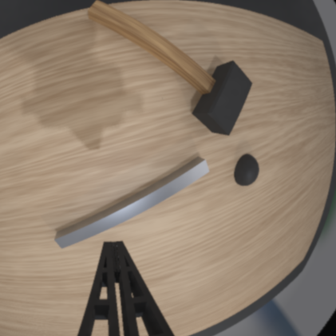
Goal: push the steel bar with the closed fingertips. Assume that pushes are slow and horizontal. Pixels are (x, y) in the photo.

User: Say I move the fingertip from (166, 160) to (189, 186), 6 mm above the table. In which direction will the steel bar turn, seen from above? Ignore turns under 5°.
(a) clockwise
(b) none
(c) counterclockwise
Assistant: a
